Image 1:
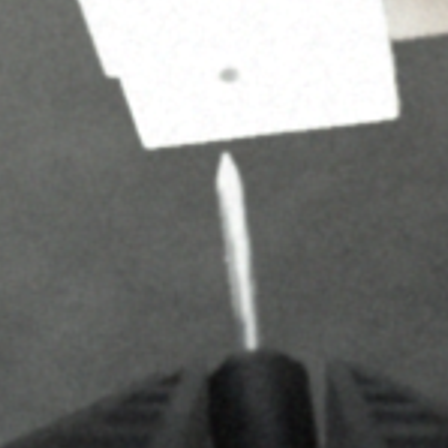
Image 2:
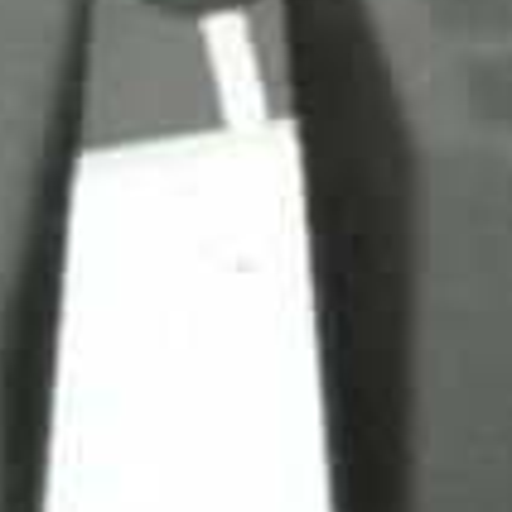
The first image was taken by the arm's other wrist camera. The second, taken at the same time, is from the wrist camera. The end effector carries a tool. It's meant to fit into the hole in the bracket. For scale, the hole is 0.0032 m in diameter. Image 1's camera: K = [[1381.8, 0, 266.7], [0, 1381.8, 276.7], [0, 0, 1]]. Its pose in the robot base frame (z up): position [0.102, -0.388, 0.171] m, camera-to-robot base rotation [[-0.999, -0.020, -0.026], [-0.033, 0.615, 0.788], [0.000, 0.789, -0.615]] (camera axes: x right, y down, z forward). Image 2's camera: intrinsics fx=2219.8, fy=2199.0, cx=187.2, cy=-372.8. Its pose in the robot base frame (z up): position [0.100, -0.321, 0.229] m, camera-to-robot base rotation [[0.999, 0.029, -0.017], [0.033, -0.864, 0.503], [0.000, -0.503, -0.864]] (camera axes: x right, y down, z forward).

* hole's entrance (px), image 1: [229, 75]
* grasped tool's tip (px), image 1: [225, 153]
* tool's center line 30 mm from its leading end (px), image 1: [257, 386]
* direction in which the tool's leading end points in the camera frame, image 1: [-0.13, -0.87, 0.47]
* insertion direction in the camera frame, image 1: [0.00, -0.79, 0.61]
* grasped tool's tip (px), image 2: [251, 140]
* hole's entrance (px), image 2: [242, 279]
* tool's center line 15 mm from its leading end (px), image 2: [229, 47]
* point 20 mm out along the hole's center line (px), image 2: [249, 207]
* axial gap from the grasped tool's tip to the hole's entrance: 2.5 mm
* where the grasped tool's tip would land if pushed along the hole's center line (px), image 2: [250, 149]
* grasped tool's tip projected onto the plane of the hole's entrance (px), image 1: [225, 138]
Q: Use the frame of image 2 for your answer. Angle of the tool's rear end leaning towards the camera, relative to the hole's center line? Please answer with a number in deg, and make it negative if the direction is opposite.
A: -9
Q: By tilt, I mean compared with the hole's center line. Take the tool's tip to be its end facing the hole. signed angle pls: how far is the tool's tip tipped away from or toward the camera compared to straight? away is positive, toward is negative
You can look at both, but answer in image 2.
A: -9°
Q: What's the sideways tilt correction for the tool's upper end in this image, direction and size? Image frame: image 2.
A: Right, 8°
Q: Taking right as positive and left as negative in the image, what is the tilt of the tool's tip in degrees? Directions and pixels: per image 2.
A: 8°
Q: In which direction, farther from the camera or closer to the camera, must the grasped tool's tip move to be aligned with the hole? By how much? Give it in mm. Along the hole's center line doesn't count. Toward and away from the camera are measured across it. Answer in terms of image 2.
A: closer, 10.2 mm
